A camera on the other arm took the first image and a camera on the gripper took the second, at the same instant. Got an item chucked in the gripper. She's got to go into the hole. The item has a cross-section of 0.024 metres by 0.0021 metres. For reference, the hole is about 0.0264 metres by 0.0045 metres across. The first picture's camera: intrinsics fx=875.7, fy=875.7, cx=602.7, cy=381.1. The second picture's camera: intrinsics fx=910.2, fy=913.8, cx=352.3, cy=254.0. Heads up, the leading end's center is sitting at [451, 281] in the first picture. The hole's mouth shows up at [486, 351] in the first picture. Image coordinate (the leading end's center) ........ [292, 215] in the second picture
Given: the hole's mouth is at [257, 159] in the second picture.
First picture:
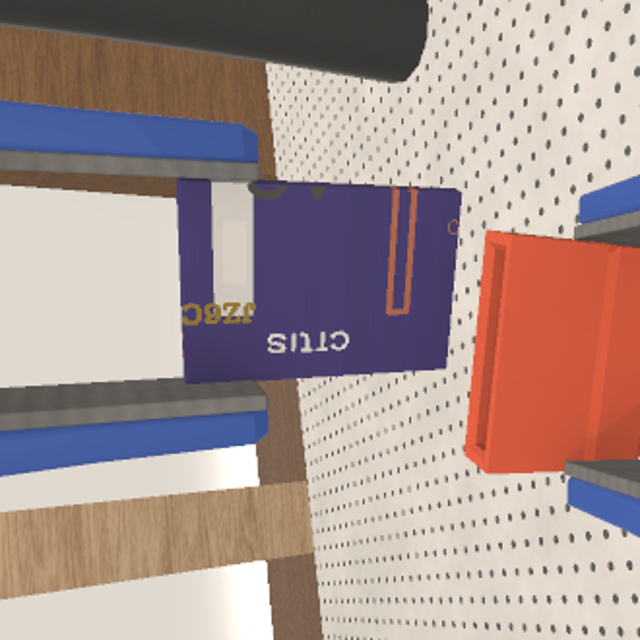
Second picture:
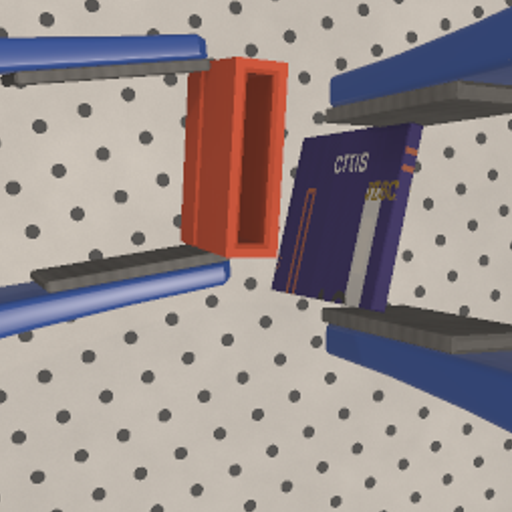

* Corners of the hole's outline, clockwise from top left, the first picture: [490, 247], [503, 250], [483, 453], [470, 444]
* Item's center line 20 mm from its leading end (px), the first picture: [292, 283]
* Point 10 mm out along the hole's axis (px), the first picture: [411, 348]
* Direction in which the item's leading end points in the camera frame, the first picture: [0.87, -0.07, 0.50]
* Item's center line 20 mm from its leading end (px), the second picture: [352, 216]
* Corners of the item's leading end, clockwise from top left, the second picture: [303, 138], [314, 141], [282, 292], [270, 289]
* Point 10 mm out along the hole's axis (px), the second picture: [284, 162]
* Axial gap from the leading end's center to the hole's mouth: 3.8 mm
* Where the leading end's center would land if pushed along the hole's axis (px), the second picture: [282, 213]
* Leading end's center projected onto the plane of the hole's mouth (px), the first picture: [479, 283]

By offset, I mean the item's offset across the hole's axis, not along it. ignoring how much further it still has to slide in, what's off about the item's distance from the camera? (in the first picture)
it's too far

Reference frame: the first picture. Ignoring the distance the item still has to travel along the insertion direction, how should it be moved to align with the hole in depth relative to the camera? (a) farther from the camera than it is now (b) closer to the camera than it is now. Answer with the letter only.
b

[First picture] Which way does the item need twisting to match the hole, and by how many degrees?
Counterclockwise, 11.7°

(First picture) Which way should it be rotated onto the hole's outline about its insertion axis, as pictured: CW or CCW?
CCW

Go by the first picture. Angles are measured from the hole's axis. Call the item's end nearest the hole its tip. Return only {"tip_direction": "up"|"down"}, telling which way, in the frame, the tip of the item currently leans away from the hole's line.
{"tip_direction": "up"}

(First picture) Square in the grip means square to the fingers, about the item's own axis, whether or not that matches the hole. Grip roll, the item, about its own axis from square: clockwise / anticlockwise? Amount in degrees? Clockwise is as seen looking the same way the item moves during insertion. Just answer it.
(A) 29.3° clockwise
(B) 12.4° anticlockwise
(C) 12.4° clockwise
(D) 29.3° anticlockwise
C

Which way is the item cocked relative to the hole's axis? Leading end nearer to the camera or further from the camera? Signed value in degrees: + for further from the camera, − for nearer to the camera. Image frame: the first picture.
0.5

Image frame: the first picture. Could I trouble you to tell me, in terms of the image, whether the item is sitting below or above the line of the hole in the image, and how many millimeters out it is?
Above, 8.7 mm

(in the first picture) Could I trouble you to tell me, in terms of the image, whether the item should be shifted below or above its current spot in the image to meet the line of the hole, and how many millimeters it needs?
Below, 8.7 mm
